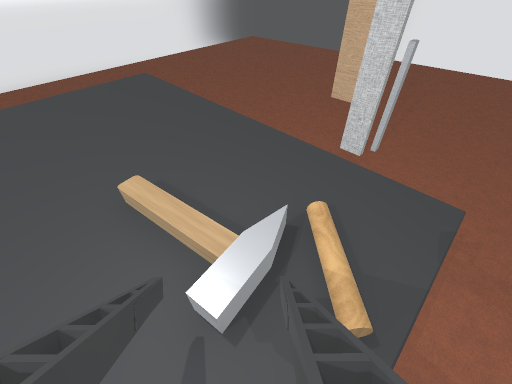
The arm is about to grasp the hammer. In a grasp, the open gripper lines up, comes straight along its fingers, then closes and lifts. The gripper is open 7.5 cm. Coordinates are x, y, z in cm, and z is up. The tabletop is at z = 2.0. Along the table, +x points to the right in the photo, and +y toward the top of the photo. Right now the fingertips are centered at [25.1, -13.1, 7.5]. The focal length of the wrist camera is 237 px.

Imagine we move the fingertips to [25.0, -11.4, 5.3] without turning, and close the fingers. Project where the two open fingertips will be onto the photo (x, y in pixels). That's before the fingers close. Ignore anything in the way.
[176, 278] and [275, 277]

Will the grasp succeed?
No.
